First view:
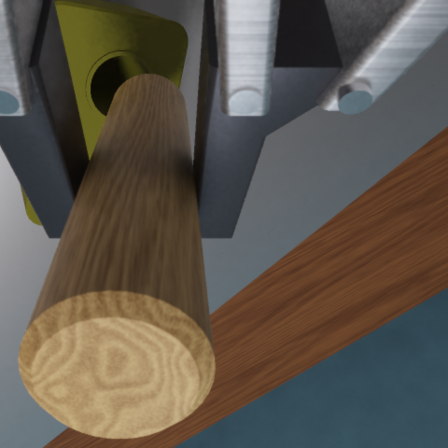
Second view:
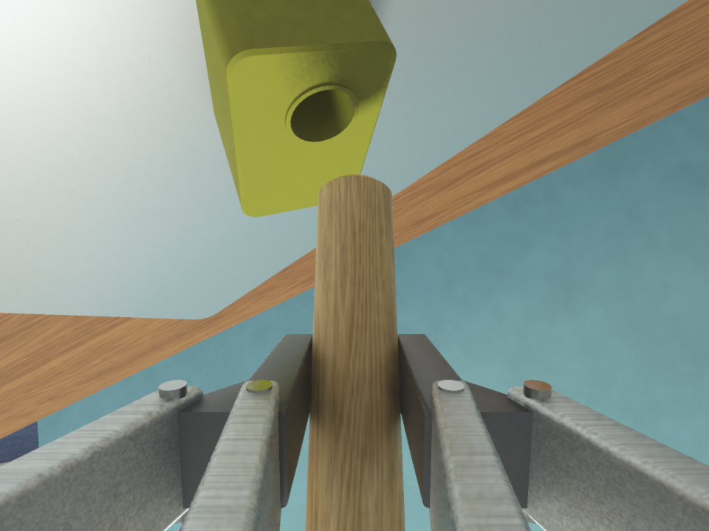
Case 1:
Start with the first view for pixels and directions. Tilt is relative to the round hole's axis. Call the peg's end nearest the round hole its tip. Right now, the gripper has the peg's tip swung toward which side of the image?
Right

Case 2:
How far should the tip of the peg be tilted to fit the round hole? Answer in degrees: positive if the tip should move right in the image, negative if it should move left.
-20°

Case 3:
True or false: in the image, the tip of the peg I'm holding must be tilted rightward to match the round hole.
False

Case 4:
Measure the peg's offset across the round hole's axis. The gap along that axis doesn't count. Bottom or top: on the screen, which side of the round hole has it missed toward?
top

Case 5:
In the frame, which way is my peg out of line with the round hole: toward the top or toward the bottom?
top

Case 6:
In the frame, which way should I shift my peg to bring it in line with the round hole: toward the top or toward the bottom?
bottom
